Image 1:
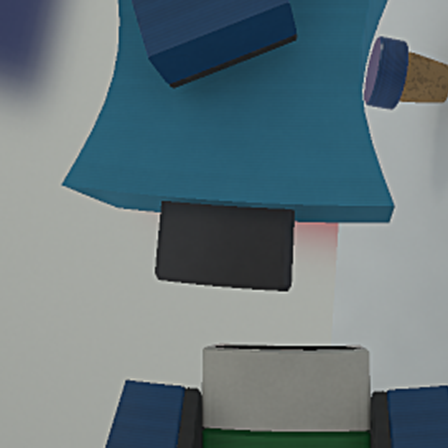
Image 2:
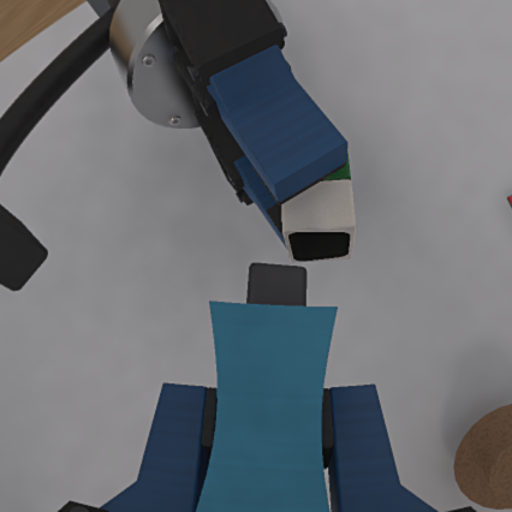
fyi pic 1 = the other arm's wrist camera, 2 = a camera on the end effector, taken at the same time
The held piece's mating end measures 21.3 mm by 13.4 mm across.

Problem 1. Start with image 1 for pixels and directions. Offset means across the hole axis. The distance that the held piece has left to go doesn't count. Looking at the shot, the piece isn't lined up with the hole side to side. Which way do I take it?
Right

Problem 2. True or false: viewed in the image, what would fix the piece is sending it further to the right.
True

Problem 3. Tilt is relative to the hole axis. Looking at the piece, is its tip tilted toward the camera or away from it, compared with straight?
away

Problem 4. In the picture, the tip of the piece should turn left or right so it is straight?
right

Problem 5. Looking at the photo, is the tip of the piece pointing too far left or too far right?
It's pointing too far left.

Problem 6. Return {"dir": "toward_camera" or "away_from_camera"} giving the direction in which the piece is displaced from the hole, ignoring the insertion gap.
{"dir": "toward_camera"}

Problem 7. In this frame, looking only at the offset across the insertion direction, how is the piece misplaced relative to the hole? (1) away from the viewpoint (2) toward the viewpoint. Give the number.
2
